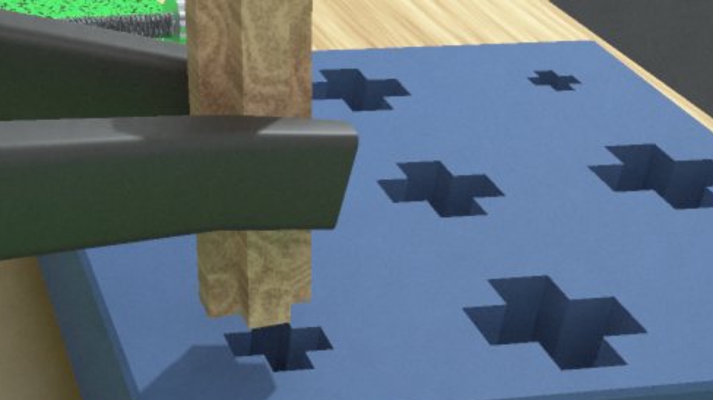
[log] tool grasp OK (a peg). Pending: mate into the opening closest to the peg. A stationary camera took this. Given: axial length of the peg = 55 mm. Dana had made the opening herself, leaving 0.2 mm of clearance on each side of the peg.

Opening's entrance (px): (278, 341)
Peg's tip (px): (254, 299)
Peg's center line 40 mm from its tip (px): (249, 56)
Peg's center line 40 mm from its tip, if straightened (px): (285, 57)
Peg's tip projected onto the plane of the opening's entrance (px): (249, 343)
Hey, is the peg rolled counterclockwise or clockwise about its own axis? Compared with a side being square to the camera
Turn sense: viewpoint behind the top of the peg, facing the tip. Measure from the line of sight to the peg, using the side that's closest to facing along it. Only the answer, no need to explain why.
Counterclockwise
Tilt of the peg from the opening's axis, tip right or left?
Right
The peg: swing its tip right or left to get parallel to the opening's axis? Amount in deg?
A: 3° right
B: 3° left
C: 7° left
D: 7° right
C
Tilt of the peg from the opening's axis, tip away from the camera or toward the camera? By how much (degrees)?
0°
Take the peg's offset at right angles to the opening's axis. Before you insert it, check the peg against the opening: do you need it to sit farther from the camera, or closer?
Farther
